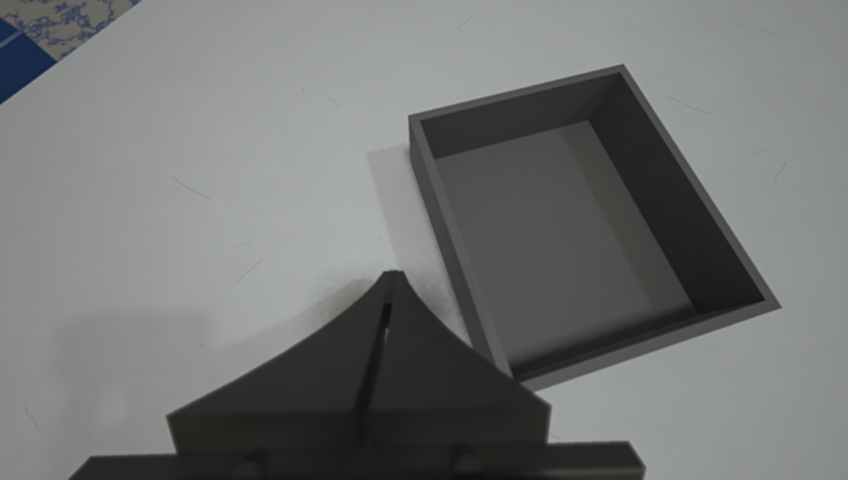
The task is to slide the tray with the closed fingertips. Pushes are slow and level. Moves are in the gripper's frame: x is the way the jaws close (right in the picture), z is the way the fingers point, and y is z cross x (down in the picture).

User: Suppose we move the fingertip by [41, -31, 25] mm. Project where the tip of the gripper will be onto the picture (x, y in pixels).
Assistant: [487, 192]

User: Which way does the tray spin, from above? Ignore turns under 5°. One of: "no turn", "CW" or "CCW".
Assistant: CW

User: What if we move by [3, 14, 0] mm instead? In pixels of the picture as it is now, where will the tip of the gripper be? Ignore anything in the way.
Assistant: [404, 310]
